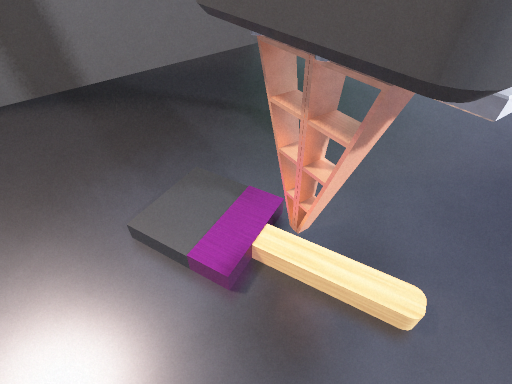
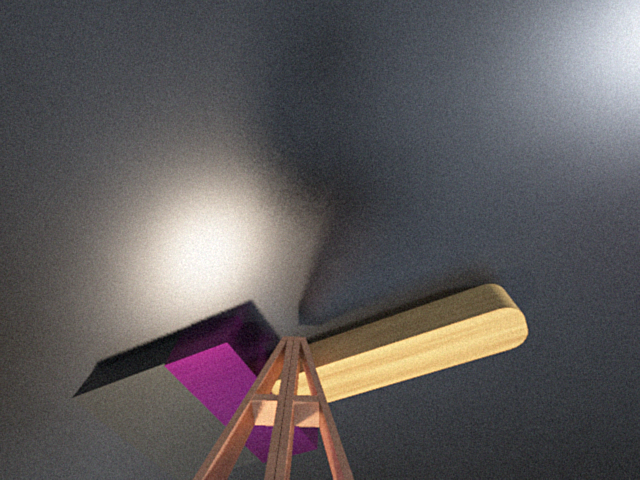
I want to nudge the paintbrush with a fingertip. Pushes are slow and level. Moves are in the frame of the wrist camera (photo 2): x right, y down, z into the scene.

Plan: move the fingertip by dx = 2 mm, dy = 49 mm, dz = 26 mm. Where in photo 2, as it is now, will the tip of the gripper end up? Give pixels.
[304, 440]

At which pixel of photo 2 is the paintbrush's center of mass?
[256, 393]

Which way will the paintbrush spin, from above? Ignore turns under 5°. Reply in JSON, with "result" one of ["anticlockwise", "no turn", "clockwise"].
{"result": "clockwise"}
